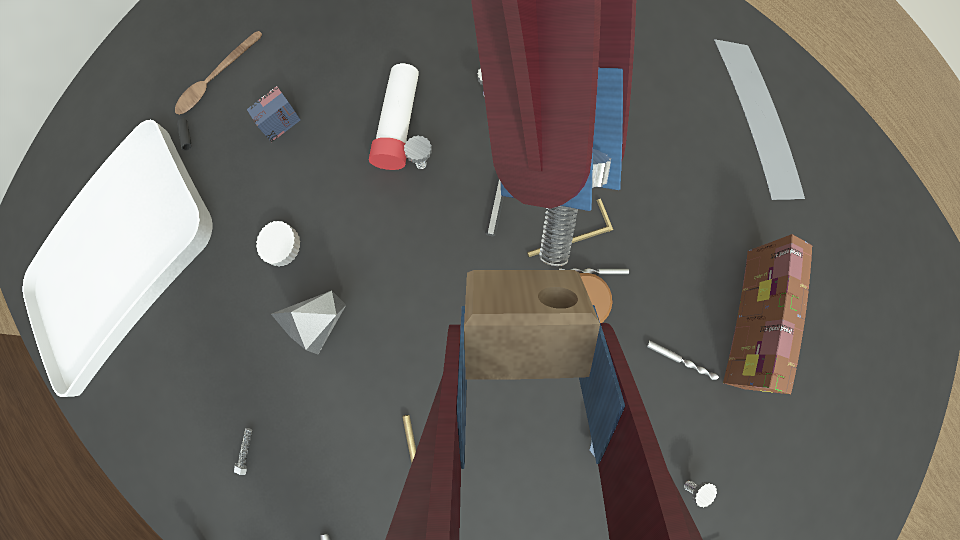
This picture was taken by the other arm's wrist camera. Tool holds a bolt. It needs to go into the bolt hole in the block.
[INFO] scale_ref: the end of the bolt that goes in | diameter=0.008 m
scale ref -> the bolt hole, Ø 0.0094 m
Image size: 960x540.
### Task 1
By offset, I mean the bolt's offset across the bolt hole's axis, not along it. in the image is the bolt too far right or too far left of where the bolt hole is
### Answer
too far left
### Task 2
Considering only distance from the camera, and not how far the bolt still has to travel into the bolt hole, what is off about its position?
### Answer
It is too far from the camera
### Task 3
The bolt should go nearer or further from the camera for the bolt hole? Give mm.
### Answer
Nearer, 14.8 mm.
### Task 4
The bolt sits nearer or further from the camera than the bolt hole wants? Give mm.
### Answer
Further, 14.8 mm.
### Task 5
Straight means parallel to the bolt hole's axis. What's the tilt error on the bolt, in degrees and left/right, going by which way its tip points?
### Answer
4° left
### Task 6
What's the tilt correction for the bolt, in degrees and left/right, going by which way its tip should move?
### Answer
4° right
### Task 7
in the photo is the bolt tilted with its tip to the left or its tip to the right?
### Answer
left
